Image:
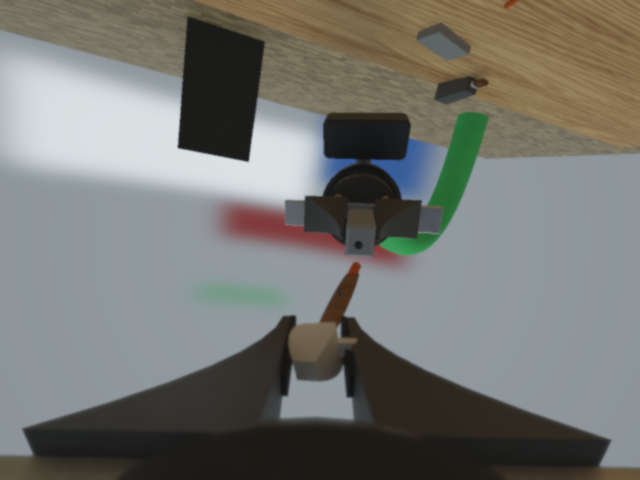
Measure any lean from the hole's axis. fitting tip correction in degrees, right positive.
-9.6
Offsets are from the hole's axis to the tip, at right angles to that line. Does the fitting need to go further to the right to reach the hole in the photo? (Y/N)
Y
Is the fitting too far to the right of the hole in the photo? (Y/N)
N
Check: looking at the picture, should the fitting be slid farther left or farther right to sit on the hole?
Farther right
